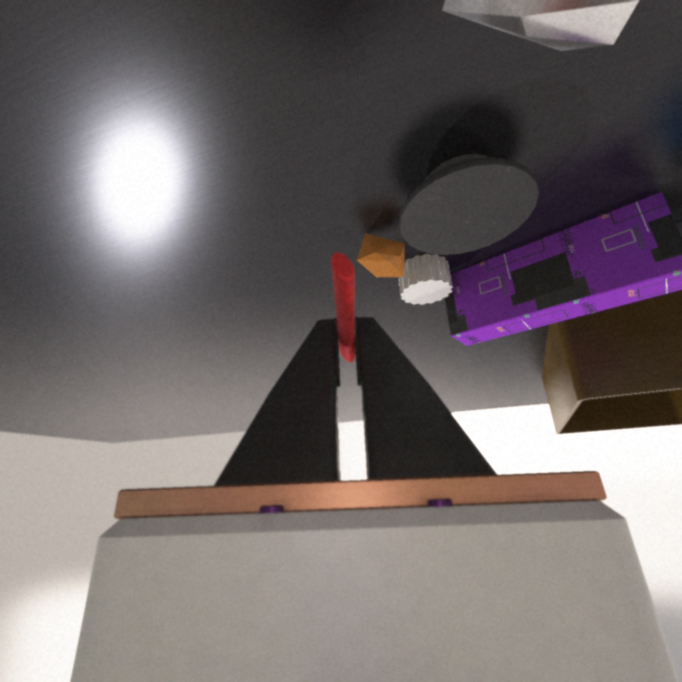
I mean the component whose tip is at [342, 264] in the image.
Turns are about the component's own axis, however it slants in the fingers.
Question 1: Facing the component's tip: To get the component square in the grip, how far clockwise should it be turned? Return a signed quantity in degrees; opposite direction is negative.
21
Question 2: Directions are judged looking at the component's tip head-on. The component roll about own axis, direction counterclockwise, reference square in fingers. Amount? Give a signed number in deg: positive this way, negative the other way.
21
